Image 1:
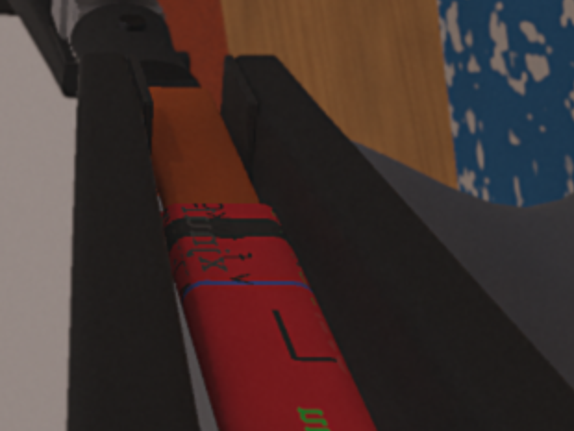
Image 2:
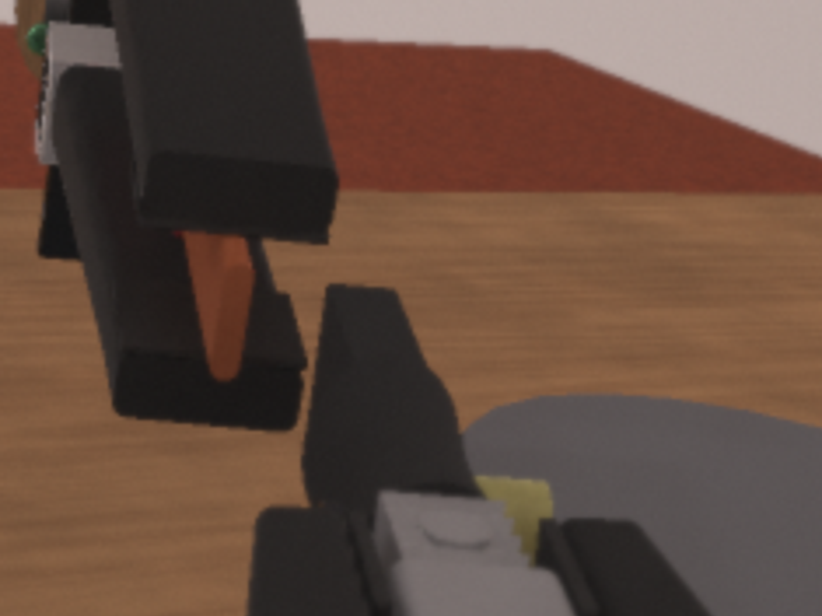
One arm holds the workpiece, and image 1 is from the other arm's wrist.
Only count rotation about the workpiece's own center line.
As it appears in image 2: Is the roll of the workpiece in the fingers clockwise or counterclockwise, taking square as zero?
Clockwise
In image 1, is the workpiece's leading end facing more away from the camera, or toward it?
Toward
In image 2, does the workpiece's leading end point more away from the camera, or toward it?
Away
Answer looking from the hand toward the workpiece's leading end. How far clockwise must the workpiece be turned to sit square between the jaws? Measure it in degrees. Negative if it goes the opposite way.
-3
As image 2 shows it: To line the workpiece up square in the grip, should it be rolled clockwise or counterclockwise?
Counterclockwise
